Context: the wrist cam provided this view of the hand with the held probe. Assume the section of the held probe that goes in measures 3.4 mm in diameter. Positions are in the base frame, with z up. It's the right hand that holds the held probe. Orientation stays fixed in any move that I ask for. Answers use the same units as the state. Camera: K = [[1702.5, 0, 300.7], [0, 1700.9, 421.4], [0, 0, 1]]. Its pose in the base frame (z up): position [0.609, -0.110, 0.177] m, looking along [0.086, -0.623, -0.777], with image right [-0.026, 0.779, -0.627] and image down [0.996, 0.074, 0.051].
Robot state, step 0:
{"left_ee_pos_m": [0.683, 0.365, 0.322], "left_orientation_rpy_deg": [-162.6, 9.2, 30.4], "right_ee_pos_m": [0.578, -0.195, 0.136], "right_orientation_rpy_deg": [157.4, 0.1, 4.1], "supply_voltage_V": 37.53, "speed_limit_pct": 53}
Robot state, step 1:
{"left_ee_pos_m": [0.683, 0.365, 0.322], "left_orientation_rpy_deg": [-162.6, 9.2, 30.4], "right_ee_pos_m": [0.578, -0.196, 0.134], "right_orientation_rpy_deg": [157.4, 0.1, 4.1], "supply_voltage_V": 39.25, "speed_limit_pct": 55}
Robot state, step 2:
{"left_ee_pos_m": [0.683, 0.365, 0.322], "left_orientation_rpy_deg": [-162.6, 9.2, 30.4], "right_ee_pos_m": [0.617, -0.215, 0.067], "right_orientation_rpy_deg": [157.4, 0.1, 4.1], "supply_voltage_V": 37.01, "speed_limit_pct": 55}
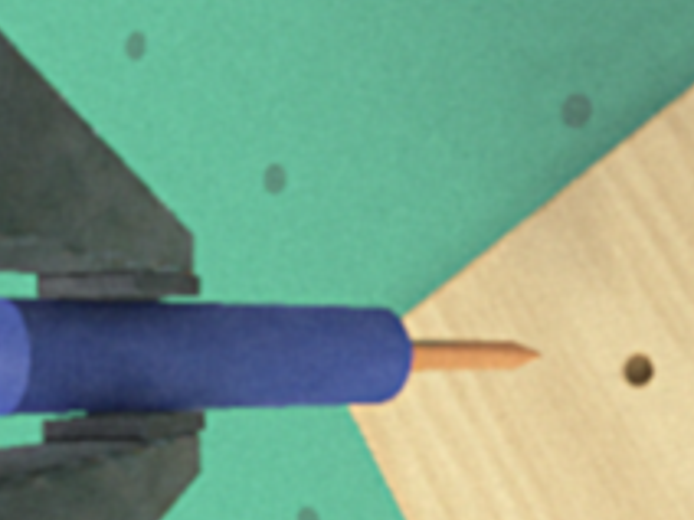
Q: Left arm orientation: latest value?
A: [-162.6, 9.2, 30.4]

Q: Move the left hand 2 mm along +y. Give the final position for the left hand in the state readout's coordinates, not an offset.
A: [0.683, 0.367, 0.322]
